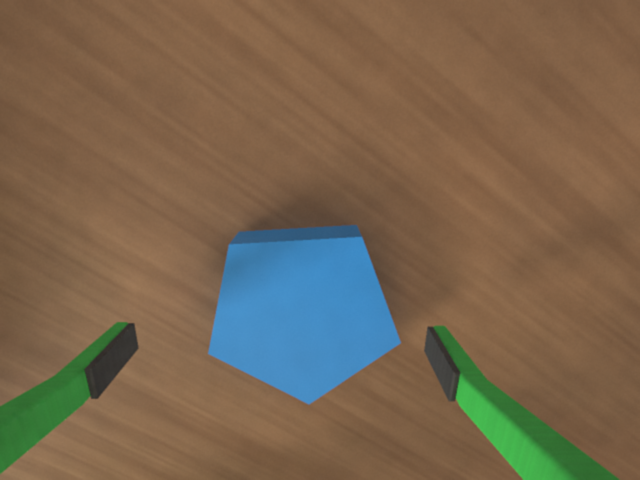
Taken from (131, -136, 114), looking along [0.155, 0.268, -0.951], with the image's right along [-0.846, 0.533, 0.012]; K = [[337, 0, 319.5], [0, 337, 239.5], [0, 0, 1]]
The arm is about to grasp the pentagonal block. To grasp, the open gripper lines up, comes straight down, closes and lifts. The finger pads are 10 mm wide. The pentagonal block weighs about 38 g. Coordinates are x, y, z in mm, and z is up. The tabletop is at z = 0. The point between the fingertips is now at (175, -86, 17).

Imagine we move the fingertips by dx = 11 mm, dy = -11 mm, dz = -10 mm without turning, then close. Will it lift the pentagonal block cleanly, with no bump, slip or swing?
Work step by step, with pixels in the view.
Open fingertips: (106, 310) and (376, 313)
Their height above the table: 8 mm
Way in: a finger hits the pentagonal block at (381, 311).
Answer: No.
